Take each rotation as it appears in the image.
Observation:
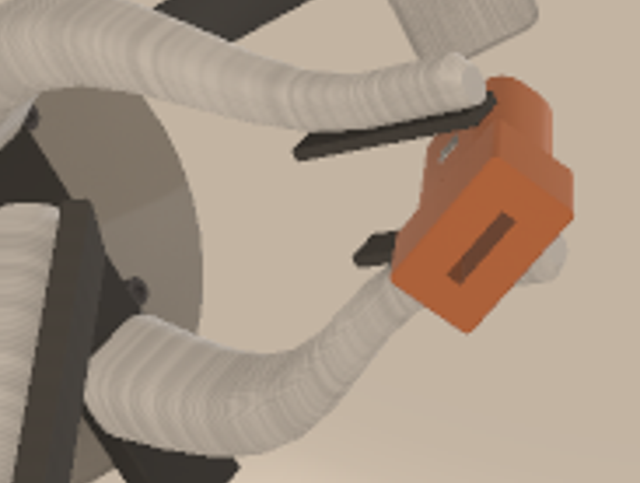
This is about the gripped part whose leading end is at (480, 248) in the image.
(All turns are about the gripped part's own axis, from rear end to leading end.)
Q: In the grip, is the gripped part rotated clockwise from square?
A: No
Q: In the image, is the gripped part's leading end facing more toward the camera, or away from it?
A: Toward
